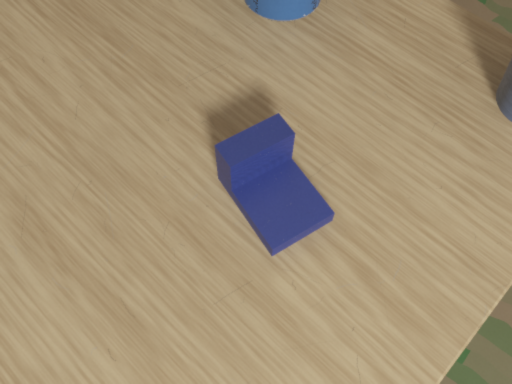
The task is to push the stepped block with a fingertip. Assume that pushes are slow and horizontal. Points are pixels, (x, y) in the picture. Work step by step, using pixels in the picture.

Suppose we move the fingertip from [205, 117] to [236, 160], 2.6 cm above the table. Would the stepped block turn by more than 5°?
Center of mass: [266, 177]
Looking along the push, its line passes 1.4 cm right of the center of mass.
Pushing on the right turns it counterclockwise.
Answer: Yes
